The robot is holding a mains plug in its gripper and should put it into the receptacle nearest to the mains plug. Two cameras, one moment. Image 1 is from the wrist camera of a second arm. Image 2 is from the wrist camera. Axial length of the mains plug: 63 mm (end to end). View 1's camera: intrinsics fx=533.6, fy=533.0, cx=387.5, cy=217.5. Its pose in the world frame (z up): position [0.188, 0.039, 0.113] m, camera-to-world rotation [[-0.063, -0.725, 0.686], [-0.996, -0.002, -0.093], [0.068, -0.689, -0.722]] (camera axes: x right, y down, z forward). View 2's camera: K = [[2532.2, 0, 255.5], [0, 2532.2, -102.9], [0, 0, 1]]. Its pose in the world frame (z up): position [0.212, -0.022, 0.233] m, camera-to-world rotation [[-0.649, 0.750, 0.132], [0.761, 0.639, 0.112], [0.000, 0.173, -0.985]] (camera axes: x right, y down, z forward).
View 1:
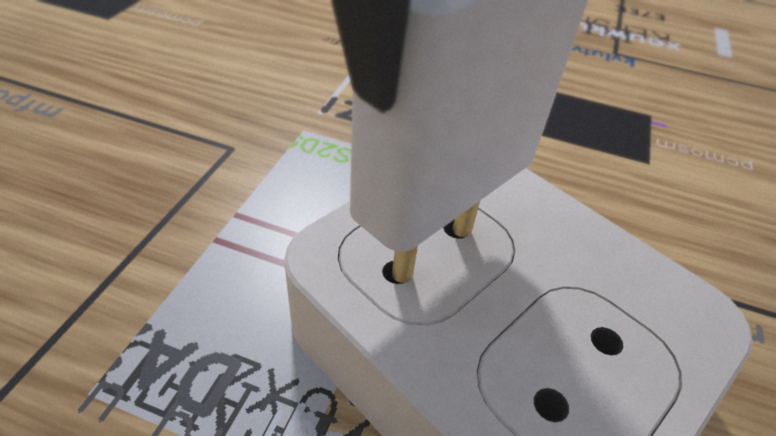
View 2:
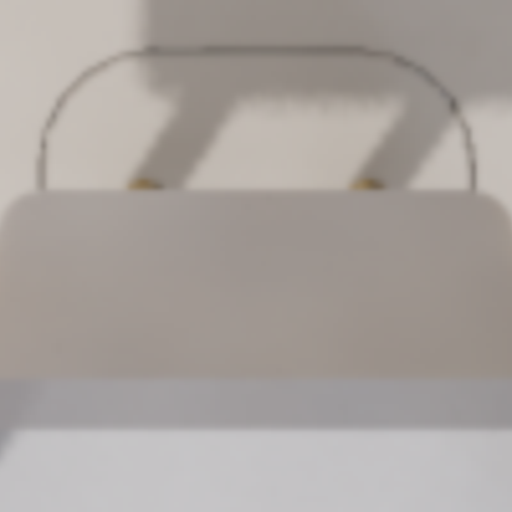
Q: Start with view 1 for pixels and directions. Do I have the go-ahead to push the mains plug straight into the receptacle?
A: No. Move the mains plug 1.2 mm left and 0.7 mm farther from the camera. Then guide it straight in.
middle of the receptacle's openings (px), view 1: (428, 249)
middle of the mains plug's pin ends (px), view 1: (433, 252)
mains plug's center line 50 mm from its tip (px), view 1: (477, 35)
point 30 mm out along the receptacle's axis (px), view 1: (449, 139)
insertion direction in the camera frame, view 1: [-0.07, 0.69, 0.72]
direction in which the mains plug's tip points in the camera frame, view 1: [-0.07, 0.69, 0.72]
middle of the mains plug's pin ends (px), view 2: (255, 202)
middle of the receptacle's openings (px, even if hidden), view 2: (256, 218)
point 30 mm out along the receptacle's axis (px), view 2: (257, 339)
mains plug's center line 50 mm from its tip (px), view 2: (255, 424)
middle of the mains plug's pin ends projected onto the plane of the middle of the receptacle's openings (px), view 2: (255, 202)
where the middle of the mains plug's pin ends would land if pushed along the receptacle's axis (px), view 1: (433, 252)

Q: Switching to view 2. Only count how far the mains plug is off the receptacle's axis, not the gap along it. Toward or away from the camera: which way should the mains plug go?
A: Away from the camera

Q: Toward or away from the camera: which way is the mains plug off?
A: Toward the camera
